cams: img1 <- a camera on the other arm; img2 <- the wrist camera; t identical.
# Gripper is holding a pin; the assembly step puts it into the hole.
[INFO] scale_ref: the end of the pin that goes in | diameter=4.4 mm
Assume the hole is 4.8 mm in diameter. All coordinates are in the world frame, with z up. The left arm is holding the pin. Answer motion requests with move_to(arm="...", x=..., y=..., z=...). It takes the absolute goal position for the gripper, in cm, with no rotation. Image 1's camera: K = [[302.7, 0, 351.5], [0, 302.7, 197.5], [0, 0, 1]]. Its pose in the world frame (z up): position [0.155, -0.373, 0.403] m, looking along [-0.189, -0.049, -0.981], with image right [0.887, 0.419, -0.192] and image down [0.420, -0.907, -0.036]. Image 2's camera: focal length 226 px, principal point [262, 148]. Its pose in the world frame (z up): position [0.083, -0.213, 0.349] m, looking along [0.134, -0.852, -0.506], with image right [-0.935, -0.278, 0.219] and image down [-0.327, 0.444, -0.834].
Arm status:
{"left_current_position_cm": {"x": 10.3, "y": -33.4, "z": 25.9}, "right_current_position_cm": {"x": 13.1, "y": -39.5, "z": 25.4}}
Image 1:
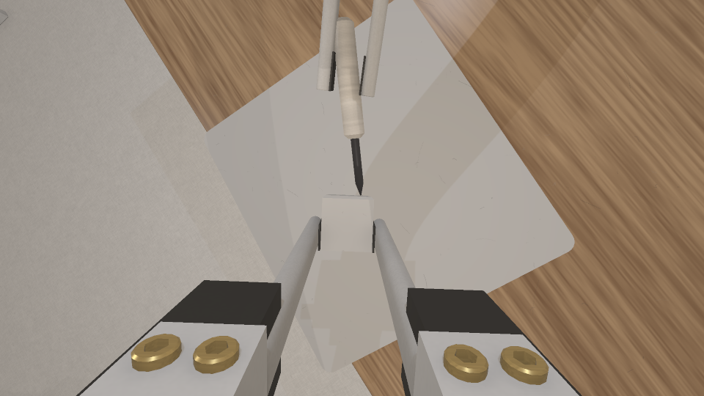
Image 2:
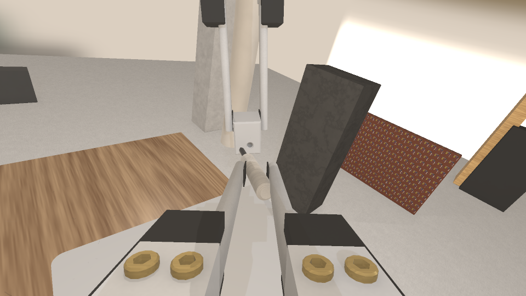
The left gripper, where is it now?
{"x": 10.3, "y": -33.4, "z": 25.9}
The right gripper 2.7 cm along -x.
move_to(arm="right", x=10.4, y=-39.5, z=25.4)
